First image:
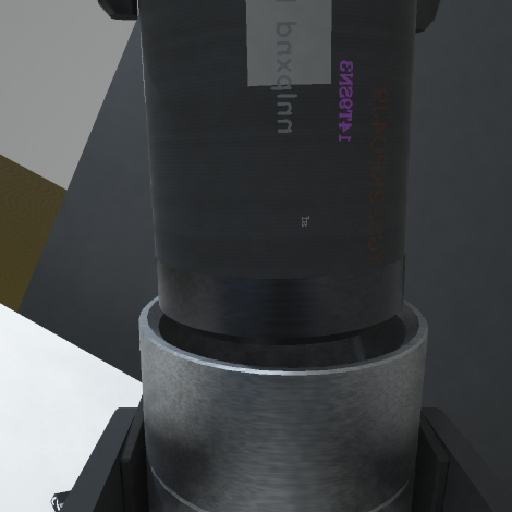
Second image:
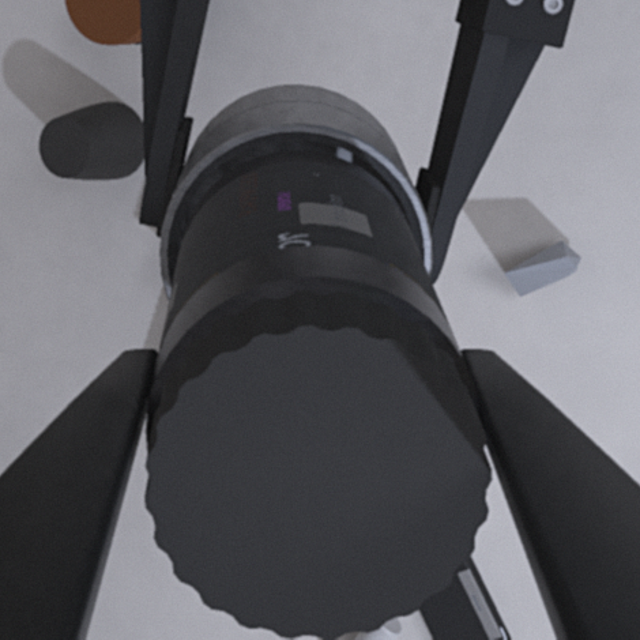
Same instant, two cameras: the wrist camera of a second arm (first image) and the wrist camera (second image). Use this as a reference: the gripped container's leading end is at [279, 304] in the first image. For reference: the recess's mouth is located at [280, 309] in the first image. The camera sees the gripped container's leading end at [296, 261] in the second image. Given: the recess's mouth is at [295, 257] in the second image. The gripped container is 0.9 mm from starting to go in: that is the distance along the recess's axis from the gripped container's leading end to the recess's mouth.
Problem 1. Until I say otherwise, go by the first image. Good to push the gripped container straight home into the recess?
Yes. It's lined up and straight, so slide it straight in.
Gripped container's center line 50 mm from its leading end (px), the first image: [275, 25]
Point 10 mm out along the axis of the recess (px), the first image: [281, 259]
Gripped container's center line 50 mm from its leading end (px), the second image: [307, 368]
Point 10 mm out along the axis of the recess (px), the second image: [296, 273]
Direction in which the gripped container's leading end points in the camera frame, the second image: [-0.02, -0.24, 0.97]
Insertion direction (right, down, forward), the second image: [0.00, -0.21, 0.98]
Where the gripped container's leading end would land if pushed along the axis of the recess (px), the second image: [296, 259]
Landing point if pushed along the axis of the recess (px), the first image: [279, 308]
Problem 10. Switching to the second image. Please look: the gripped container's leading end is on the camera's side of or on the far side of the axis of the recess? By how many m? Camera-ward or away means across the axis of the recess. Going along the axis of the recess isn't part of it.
Far side, 0.0004 m
